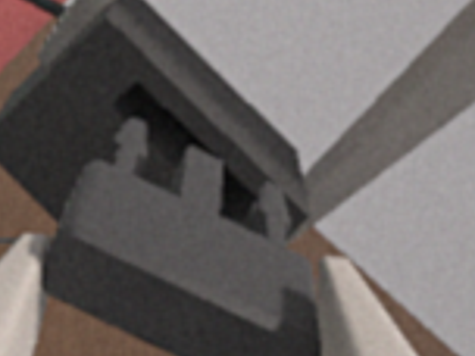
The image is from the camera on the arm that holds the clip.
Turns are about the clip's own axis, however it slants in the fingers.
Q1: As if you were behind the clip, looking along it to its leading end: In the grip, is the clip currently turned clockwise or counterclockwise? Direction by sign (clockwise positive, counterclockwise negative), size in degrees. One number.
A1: 21
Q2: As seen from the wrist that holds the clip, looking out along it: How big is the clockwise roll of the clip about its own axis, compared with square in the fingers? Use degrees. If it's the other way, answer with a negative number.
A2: 21
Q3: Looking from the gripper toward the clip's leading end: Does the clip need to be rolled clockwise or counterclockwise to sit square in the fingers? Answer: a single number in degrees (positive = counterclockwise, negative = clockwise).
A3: 21
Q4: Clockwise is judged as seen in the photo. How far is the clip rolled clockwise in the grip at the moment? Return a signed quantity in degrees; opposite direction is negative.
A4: 21
